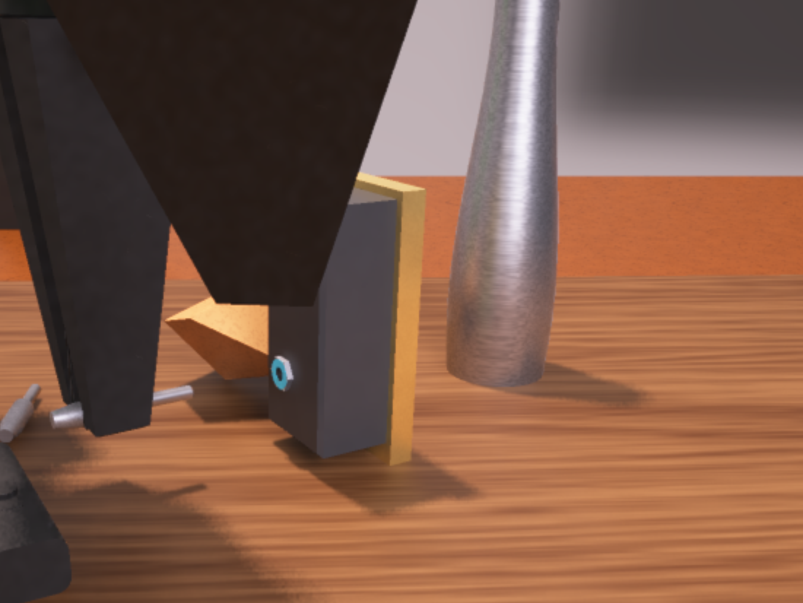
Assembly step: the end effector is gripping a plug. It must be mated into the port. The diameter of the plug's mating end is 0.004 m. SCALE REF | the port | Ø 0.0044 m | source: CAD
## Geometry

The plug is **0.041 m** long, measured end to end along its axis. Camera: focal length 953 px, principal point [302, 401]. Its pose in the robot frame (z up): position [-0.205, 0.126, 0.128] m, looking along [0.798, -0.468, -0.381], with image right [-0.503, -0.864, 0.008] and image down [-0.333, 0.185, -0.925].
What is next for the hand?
It's lined up and straight, so push it straight in.
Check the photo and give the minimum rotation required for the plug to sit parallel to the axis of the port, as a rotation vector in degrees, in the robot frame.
[1, 0, 0]
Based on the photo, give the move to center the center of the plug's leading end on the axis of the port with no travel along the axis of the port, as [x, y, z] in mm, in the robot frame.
[0.0, 0.0, 0.1]
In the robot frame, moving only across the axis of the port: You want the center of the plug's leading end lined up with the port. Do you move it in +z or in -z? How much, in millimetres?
0 mm
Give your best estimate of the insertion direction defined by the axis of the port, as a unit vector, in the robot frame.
[0.00, -1.00, 0.00]
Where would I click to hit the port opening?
[279, 374]
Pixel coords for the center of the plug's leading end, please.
[191, 391]
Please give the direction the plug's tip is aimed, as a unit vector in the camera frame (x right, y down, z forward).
[0.86, -0.19, 0.46]
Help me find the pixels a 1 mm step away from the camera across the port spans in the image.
1.5
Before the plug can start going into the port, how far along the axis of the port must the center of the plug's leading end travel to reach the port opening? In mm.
29 mm
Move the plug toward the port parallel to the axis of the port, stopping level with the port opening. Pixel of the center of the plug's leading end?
[279, 374]
